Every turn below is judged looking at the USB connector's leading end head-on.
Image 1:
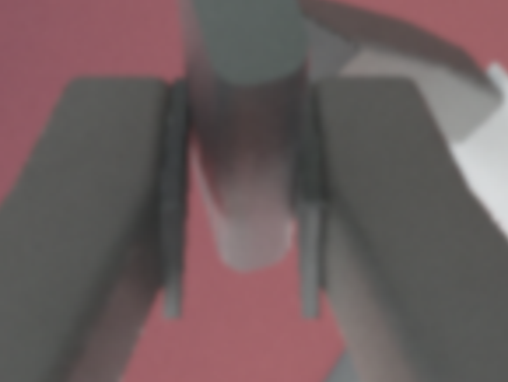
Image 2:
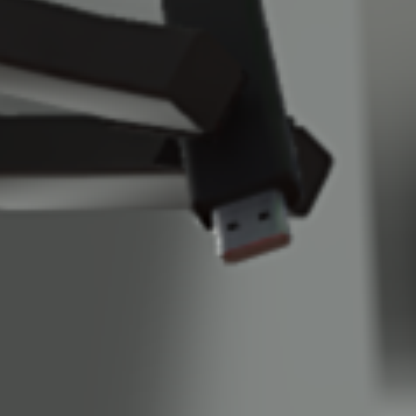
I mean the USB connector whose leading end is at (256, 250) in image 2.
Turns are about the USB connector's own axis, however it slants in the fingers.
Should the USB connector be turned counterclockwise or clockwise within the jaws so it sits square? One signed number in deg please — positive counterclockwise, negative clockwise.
16.3
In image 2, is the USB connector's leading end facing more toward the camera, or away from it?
toward
